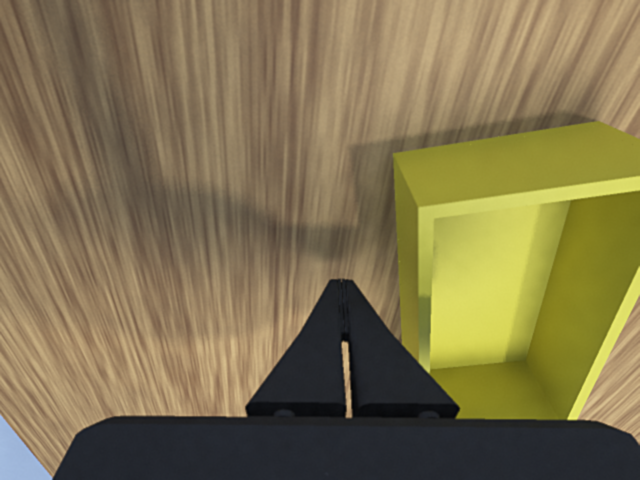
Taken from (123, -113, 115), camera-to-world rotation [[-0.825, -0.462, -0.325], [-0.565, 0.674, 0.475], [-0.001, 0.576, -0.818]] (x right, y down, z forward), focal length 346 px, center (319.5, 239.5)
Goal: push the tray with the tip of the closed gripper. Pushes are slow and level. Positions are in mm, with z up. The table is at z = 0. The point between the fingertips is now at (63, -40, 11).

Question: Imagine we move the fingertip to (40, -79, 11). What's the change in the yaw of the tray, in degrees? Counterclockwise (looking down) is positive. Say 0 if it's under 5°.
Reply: -26

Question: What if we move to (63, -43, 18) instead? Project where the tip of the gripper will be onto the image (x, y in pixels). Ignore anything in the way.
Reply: (346, 290)

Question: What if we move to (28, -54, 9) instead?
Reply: (427, 294)

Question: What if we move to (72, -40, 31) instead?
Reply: (323, 310)

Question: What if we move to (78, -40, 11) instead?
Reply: (309, 267)

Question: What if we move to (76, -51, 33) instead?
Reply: (331, 291)
